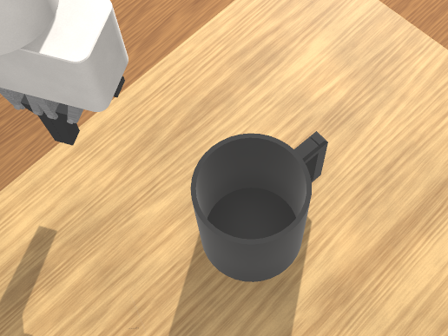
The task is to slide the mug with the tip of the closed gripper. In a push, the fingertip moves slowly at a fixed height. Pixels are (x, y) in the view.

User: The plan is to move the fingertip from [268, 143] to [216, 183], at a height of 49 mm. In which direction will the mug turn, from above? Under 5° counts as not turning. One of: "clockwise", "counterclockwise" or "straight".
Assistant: counterclockwise
